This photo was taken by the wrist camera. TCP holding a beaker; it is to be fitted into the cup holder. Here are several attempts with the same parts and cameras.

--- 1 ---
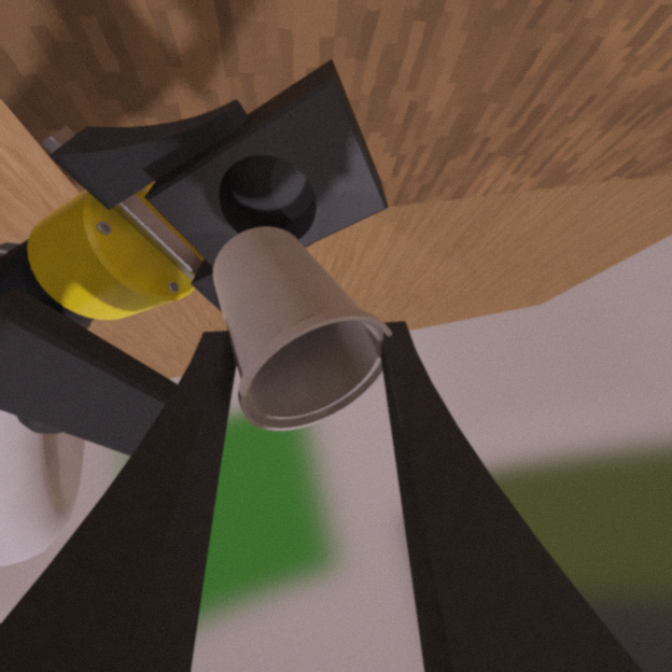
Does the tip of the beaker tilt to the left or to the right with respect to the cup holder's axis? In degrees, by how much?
left, 23 degrees

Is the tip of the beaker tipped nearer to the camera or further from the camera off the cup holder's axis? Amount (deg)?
further, 8 degrees

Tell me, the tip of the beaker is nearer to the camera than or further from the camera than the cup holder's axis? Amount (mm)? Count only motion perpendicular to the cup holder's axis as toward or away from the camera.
further, 6 mm

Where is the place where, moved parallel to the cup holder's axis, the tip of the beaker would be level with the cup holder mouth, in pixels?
[270, 223]

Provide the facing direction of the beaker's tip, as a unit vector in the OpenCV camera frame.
[-0.44, -0.67, 0.60]

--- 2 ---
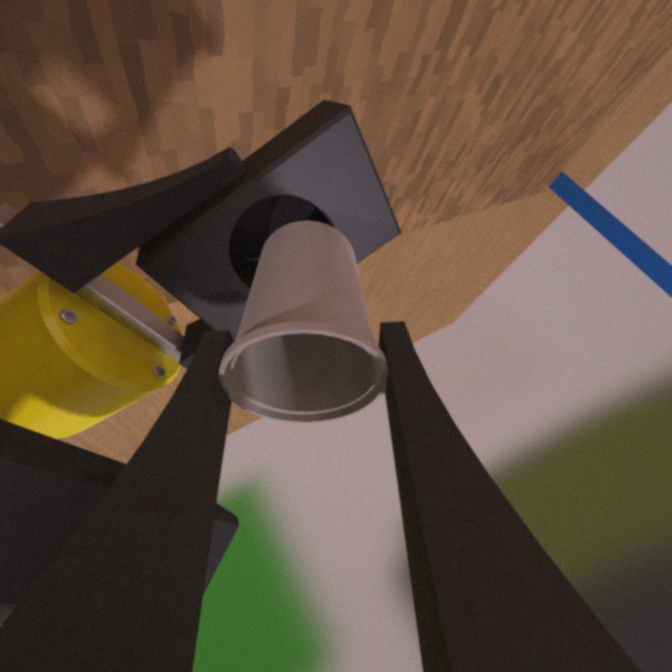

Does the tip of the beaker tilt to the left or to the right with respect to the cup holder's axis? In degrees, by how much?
right, 18 degrees

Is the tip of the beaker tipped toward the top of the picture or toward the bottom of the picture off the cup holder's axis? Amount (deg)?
up, 10 degrees

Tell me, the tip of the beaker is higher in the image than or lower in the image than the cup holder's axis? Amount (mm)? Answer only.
lower, 3 mm

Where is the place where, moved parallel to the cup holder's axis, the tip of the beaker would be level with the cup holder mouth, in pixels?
[304, 256]

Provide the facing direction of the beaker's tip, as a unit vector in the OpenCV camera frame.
[-0.04, -0.76, 0.65]

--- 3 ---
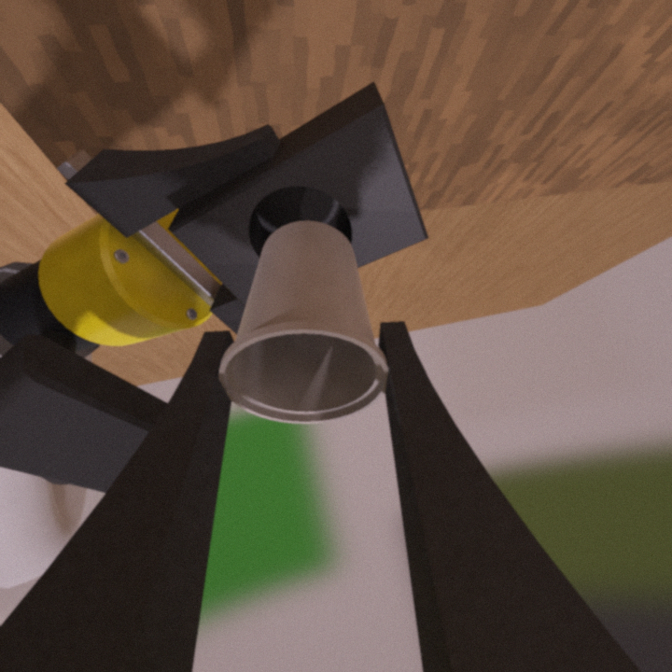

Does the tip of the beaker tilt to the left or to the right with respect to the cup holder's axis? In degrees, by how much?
0 degrees

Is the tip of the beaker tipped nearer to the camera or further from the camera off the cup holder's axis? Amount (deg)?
0 degrees

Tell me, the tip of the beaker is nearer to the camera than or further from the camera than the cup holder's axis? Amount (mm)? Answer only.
further, 3 mm

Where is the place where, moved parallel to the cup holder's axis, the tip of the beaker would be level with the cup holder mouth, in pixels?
[309, 246]

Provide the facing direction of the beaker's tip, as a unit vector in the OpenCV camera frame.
[-0.04, -0.76, 0.65]

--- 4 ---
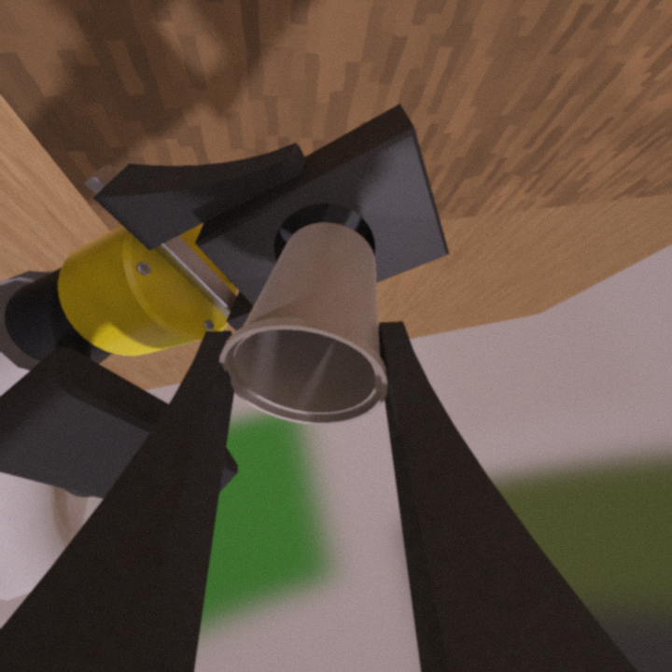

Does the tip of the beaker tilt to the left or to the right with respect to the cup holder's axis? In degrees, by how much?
right, 9 degrees

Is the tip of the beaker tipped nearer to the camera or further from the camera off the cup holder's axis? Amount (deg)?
0 degrees

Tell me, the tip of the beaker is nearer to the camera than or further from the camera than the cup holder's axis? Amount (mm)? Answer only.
0 mm

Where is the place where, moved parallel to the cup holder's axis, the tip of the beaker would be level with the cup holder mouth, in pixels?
[328, 252]

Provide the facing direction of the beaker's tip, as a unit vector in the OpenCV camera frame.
[0.12, -0.73, 0.67]

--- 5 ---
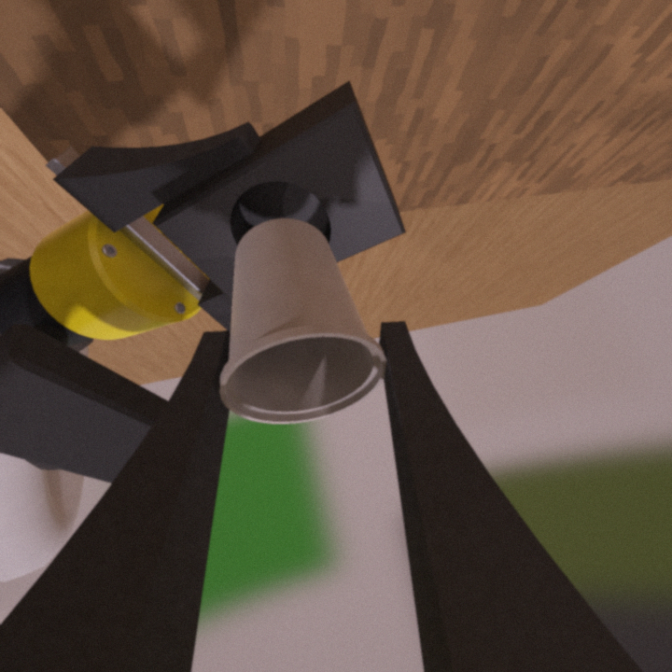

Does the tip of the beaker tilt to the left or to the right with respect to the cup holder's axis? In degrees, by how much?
left, 10 degrees

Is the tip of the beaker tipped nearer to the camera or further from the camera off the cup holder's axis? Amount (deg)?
nearer, 1 degree

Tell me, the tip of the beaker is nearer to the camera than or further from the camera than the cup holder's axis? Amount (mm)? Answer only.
further, 1 mm

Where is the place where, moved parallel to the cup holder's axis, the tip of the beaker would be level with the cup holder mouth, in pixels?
[287, 234]

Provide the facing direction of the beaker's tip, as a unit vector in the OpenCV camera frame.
[-0.21, -0.77, 0.60]

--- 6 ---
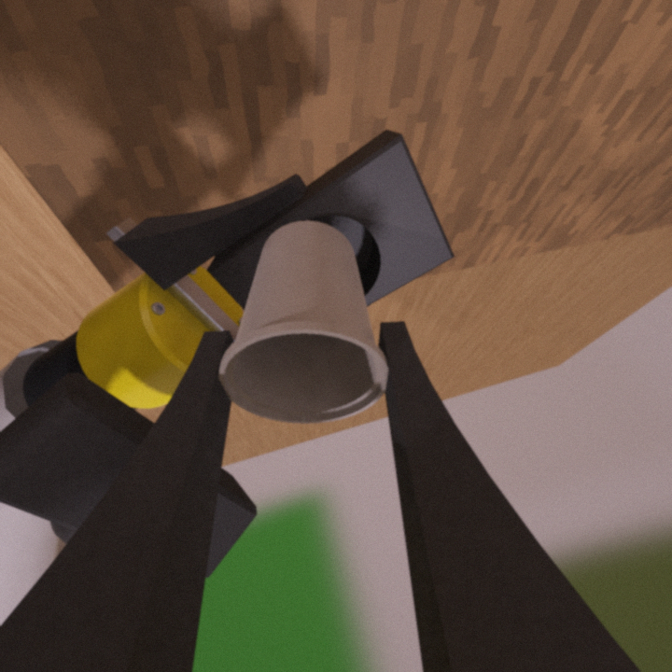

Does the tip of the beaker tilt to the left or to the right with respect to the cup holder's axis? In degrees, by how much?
right, 3 degrees

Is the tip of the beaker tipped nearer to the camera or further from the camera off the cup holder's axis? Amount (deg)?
nearer, 14 degrees

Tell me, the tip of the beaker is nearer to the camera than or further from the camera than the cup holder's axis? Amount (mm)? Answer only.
nearer, 4 mm

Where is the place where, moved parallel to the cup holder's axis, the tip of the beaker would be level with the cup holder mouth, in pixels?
[308, 256]

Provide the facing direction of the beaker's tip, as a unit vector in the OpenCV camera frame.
[-0.04, -0.76, 0.65]

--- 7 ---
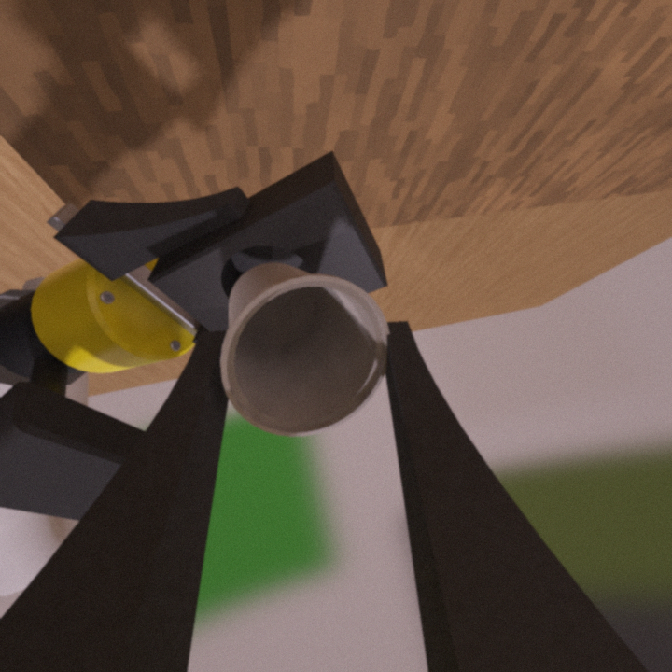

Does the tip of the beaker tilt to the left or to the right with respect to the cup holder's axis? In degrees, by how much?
left, 12 degrees

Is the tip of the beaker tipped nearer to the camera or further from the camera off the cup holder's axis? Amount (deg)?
further, 30 degrees

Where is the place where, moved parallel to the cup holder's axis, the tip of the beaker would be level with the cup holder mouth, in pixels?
[276, 286]

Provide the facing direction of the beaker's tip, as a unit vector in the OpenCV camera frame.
[-0.35, -0.35, 0.87]

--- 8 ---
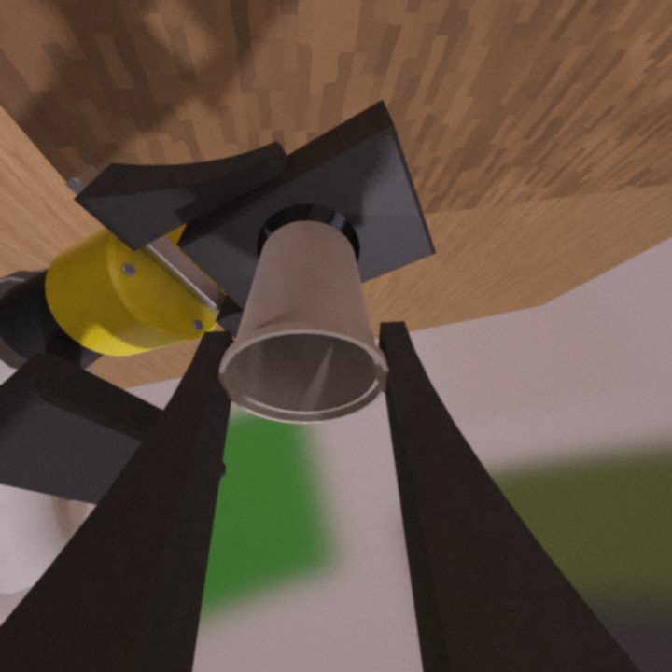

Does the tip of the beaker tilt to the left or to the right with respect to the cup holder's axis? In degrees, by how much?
0 degrees

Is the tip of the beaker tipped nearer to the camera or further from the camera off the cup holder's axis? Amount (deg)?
0 degrees

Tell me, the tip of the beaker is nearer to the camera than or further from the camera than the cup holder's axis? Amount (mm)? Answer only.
0 mm

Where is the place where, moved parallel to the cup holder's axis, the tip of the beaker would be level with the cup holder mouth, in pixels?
[309, 252]

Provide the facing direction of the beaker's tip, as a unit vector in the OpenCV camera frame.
[-0.04, -0.76, 0.65]
